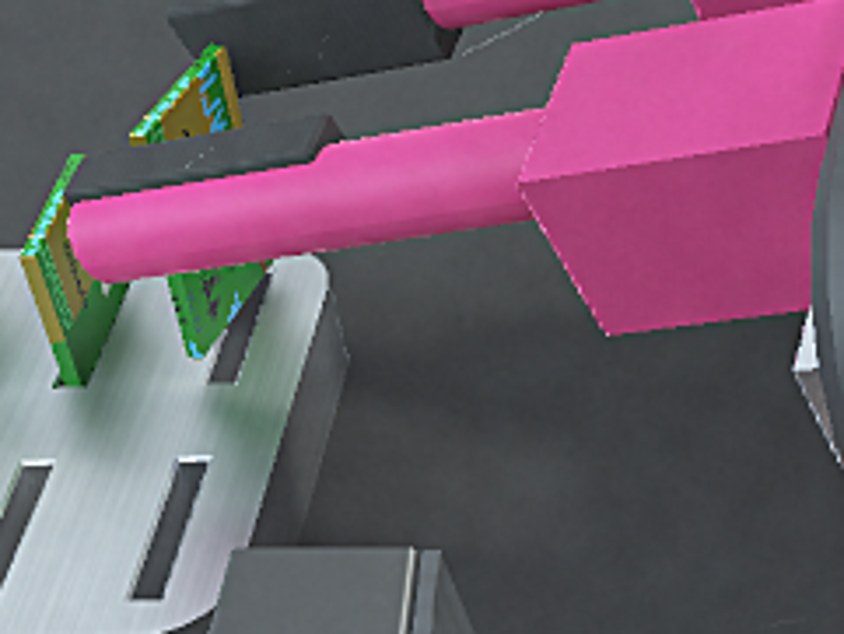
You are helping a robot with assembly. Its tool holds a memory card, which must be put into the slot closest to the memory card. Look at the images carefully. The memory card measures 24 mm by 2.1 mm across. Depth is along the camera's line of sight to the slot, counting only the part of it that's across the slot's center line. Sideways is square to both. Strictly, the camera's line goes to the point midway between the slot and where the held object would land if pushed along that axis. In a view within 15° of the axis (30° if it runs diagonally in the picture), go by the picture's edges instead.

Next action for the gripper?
Turn the memory card 11 deg anticlockwise, as seen from its rear end. Then slide it straight in.
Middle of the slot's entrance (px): (240, 324)
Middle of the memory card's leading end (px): (232, 309)
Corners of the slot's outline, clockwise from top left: (245, 270), (272, 269), (233, 381), (205, 382)
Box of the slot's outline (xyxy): [205, 269, 272, 382]
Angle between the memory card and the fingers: 74 deg
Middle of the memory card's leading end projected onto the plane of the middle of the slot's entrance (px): (237, 324)
